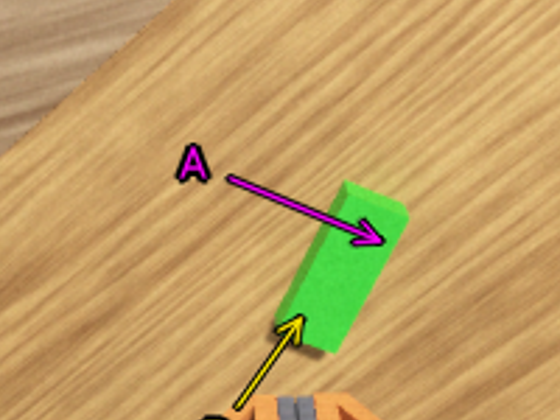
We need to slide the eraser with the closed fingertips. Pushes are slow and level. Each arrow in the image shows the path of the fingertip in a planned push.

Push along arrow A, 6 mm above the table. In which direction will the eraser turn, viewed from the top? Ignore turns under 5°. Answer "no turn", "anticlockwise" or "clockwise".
clockwise

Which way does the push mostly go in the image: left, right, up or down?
right

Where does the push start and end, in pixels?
From (229, 178) to (379, 240)
